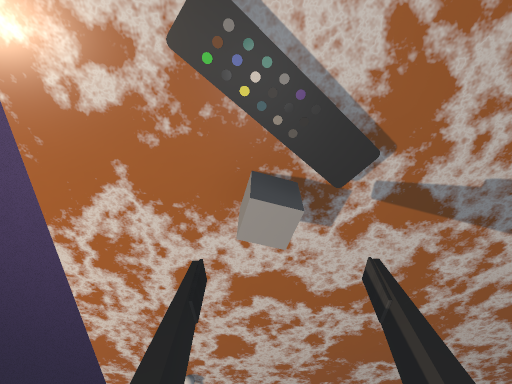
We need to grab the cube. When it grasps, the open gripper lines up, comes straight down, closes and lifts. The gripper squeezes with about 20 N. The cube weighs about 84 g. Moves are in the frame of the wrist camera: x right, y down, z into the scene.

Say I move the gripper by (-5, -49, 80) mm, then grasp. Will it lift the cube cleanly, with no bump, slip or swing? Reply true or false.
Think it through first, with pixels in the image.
Open fingertips: (218, 183) and (317, 181)
Their height above the table: 23 mm
Way in: clear.
The fingers overlap it by 22 mm from their tips.
They meet a corner or a slope.
That's too steep for friction to hold.
Answer: false

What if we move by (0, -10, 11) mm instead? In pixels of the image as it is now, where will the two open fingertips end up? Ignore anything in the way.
(209, 246) and (356, 245)

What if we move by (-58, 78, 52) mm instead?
(141, 352) and (254, 352)

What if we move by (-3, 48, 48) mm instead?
(213, 314) and (330, 314)

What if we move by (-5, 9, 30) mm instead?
(207, 269) and (336, 268)

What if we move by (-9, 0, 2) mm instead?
(188, 268) and (345, 266)

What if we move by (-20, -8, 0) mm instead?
(168, 254) and (326, 253)

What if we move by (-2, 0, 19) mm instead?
(208, 259) and (347, 258)
